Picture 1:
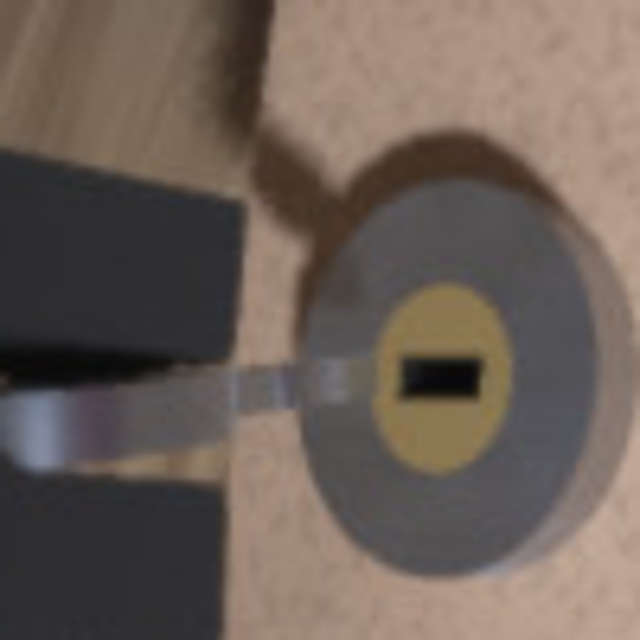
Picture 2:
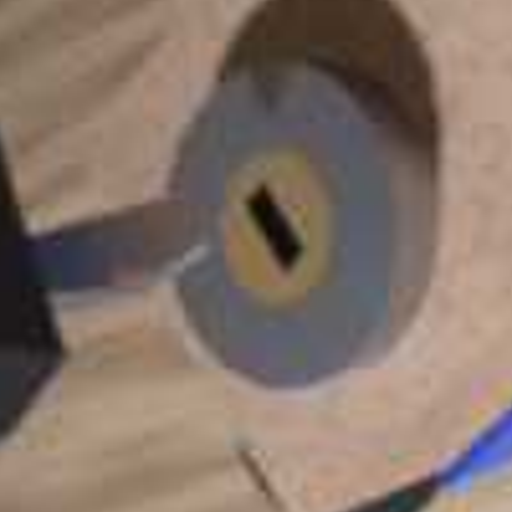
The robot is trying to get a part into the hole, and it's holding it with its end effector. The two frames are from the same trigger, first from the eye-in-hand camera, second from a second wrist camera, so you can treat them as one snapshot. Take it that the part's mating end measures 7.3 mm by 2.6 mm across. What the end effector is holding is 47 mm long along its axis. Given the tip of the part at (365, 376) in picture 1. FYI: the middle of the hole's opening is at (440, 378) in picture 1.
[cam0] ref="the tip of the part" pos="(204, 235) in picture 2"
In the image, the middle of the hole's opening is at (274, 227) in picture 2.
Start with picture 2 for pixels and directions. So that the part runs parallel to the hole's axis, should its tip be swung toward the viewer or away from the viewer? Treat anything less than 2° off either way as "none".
Away

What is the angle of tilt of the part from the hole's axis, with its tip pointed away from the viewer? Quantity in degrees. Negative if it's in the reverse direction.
-5

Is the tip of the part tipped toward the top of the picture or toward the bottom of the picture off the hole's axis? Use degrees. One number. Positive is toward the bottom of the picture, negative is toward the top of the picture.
-5
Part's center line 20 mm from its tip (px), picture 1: (199, 397)
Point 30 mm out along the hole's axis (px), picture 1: (194, 354)
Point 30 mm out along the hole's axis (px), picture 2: (41, 269)
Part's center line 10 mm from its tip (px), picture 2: (122, 260)
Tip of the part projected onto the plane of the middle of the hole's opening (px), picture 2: (269, 224)
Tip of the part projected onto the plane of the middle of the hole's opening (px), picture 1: (434, 382)
